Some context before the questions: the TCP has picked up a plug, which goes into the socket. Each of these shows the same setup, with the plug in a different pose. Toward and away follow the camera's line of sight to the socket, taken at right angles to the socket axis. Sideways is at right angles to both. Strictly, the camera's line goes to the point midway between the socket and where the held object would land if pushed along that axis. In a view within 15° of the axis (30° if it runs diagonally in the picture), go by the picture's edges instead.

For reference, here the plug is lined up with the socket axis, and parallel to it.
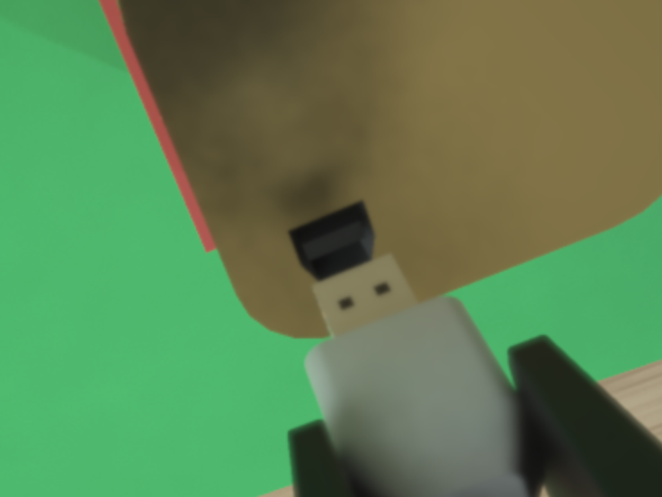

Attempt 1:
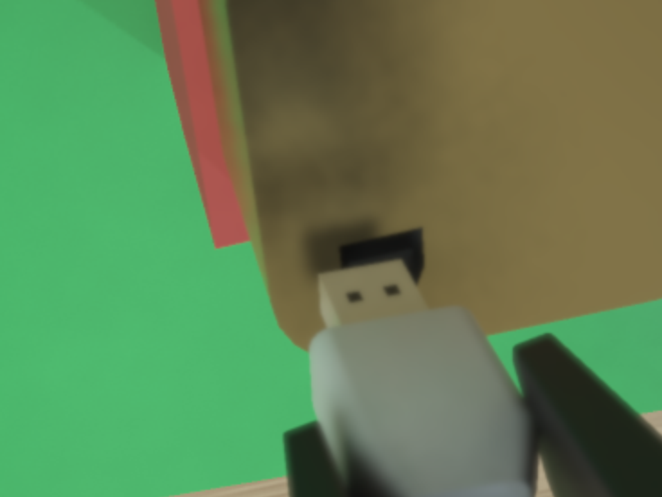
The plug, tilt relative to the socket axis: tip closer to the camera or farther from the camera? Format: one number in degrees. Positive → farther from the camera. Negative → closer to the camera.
1.7

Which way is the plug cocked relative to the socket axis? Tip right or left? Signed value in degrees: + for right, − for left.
-1.4

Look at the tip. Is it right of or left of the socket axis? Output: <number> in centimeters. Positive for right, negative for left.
-0.3
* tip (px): [360, 297]
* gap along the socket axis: 0.4 cm

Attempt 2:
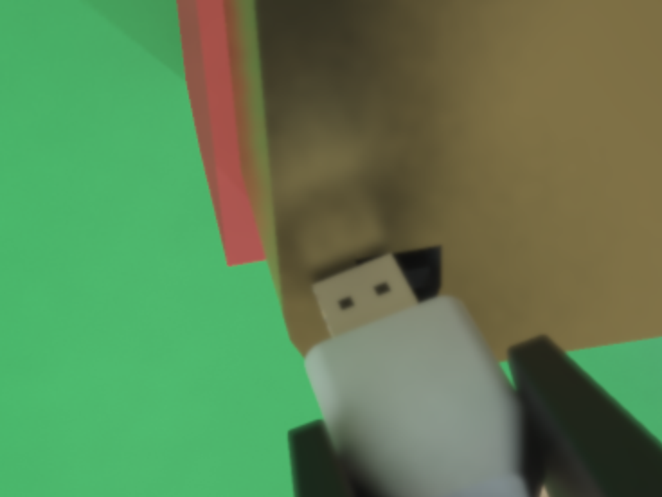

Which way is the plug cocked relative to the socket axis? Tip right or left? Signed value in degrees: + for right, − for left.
-2.1

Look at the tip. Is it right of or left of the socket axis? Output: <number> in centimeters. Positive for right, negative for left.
-0.4
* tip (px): [360, 297]
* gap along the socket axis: 0.1 cm
